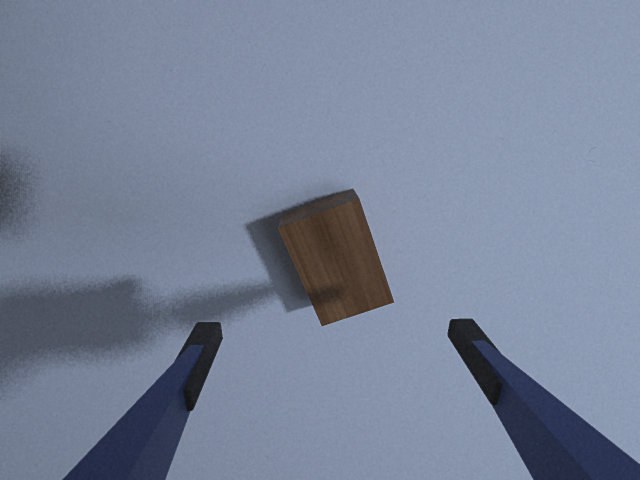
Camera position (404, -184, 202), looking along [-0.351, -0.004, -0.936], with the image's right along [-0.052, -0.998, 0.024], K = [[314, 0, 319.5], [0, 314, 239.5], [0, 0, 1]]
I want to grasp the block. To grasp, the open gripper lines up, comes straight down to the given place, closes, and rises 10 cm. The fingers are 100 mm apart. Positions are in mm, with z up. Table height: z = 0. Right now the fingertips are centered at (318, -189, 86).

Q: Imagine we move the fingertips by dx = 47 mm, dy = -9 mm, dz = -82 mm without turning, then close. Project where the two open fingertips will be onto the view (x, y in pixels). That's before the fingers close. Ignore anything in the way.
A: (259, 187) and (416, 187)

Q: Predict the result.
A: A finger catches its edge, and pushes it aside.

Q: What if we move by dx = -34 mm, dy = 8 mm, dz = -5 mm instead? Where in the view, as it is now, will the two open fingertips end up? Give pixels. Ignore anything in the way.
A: (220, 382) and (422, 379)

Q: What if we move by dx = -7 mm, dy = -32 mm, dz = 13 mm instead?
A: (293, 360) and (534, 356)

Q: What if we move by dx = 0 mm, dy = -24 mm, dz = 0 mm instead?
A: (276, 327) and (501, 324)

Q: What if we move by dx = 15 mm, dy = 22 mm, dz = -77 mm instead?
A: (216, 240) and (369, 239)
